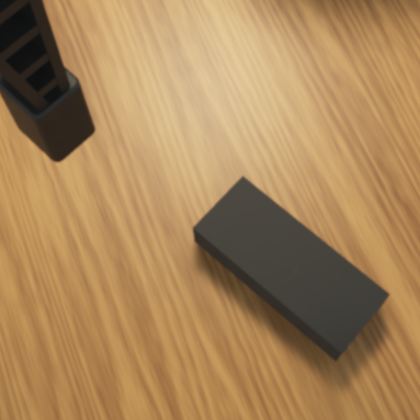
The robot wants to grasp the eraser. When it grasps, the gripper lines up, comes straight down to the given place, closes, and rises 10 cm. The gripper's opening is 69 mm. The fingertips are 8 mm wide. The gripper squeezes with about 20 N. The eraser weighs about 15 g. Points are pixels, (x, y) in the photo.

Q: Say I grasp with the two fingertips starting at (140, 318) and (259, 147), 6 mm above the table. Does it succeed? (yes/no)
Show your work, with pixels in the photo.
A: Way in: clear.
The fingers overlap it by 7 mm from their tips.
Width at the pads: 23 mm
Once gripped, the pads press on it head-on.
Weight: about 15 g
Center of mass: (288, 266), 29 mm horizontally from the middle of where it's gripped
The pads can hold that.
Answer: yes
